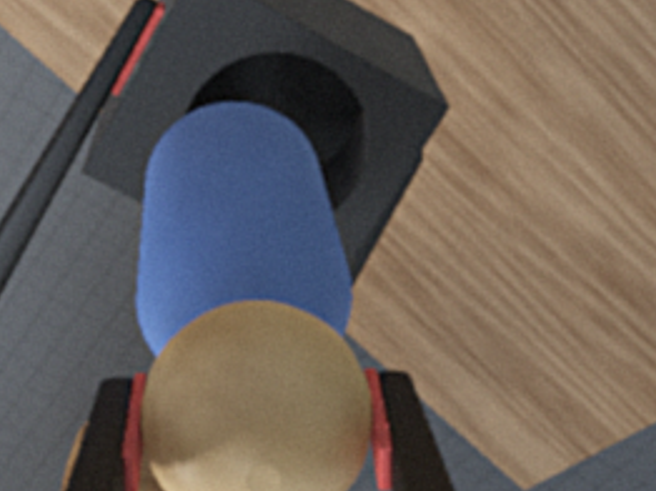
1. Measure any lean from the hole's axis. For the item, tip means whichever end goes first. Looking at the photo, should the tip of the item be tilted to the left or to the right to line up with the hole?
To the right.
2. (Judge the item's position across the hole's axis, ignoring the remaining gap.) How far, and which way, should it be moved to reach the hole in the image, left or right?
7 mm right
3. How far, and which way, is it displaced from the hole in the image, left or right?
7 mm left
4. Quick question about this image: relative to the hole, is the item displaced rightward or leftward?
It's displaced leftward.
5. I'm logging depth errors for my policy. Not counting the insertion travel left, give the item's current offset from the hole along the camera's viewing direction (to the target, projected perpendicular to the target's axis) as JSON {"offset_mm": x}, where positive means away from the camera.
{"offset_mm": 2}
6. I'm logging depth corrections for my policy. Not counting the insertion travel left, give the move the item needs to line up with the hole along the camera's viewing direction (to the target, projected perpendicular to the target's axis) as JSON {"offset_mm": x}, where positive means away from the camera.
{"offset_mm": -2}
